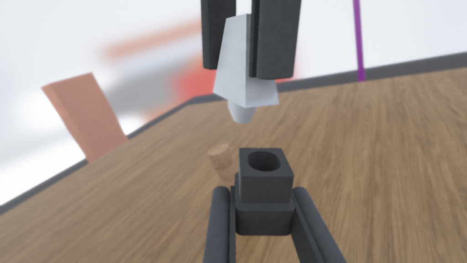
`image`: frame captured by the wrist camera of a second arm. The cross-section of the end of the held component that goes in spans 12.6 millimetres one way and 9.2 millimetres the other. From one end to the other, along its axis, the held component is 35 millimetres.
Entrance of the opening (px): x=263, y=160
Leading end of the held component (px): x=241, y=120
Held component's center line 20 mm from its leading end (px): x=243, y=66
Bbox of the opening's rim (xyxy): [247, 151, 280, 171]
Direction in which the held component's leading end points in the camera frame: [-0.01, 0.93, 0.36]
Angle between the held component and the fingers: 0°

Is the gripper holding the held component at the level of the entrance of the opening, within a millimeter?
No
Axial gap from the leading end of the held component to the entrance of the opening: 10.1 mm
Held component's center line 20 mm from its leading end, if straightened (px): x=243, y=66
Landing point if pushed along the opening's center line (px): x=241, y=144

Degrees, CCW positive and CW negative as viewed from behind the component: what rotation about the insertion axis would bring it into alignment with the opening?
-26°

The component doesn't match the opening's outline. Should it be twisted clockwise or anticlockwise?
clockwise

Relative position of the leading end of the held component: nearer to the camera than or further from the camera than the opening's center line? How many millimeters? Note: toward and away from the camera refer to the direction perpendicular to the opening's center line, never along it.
Further, 12.2 mm

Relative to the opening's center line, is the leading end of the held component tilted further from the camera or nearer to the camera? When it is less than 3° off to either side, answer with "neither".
neither

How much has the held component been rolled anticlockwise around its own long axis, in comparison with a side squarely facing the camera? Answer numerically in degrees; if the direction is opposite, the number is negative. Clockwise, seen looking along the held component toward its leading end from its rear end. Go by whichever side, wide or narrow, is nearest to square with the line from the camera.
29

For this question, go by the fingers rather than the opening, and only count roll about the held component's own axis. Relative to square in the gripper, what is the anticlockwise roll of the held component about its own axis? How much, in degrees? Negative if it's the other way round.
-7

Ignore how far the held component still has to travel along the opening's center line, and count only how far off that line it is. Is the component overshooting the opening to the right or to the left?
left
